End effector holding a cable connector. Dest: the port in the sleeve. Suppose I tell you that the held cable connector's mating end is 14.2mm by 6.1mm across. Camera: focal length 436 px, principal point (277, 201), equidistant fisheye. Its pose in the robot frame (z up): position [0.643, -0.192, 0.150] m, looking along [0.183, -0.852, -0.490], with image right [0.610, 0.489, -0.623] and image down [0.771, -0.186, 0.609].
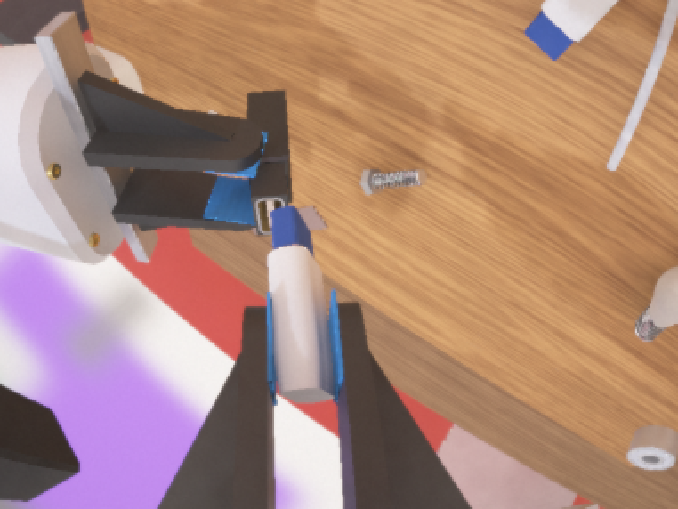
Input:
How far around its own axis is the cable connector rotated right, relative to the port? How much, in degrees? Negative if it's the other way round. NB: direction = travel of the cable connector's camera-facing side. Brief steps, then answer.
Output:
Across its tip, its midline runs from (279, 226) to (303, 219)
Matched to the port, that would run from (278, 224) to (304, 222)
So it's rolled about 17° left
=> -17
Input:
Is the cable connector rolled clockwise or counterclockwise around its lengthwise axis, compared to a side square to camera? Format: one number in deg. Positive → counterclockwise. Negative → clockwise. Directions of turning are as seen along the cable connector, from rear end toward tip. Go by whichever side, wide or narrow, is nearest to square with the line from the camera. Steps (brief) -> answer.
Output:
Across its tip, its midline runs from (279, 226) to (303, 219)
Square to the camera, that would run from (278, 224) to (304, 221)
So it's rolled about 16° counterclockwise
=> +16
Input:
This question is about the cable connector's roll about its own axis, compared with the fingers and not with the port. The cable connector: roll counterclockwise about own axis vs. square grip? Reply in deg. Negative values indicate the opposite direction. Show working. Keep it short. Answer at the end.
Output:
Across its tip, its midline runs from (279, 226) to (303, 219)
Square in the fingers, that would run from (278, 224) to (304, 222)
So it's rolled about 18° counterclockwise
=> +18
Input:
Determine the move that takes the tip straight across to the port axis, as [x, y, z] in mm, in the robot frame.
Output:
[5.1, -11.9, 3.2]
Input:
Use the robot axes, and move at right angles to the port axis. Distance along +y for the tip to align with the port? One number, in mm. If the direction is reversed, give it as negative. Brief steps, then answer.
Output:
Move right ≈ -5.1 mm, along [0.58, 0.50, -0.65]
Move to the far side ≈ 12.3 mm, along [0.65, -0.76, -0.01]
y: -5.1 × 0.5 + 12.3 × -0.76 = -11.9 mm
=> -11.9
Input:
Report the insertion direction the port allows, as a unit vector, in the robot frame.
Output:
[-0.49, -0.42, -0.76]
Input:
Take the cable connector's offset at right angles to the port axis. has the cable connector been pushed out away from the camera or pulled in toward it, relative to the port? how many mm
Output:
pulled in toward the camera, 12.3 mm
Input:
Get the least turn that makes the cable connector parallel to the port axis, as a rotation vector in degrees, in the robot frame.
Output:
[0, -2, 1]
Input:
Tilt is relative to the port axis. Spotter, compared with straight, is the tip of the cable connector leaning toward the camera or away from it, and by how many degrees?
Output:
Toward the camera, 2°
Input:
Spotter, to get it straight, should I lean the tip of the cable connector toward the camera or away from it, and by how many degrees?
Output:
Away from the camera, 2°
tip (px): (291, 223)
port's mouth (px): (271, 216)
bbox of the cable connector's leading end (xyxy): [268, 203, 312, 240]
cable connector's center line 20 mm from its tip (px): (299, 300)
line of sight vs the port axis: 52°
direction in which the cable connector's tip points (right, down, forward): [-0.06, -0.79, 0.61]
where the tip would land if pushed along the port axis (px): (289, 186)
